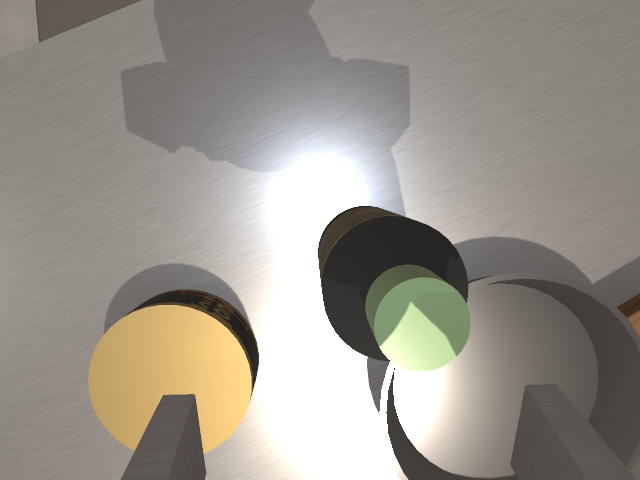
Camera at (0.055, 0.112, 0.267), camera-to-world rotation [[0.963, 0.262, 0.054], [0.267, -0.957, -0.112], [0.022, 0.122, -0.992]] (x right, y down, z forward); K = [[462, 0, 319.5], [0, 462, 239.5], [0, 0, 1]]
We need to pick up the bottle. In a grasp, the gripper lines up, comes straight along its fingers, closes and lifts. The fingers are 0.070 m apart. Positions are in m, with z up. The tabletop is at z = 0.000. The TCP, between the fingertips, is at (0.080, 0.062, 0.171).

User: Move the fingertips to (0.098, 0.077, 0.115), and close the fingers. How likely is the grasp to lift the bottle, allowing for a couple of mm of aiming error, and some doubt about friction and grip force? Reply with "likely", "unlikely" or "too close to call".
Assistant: likely
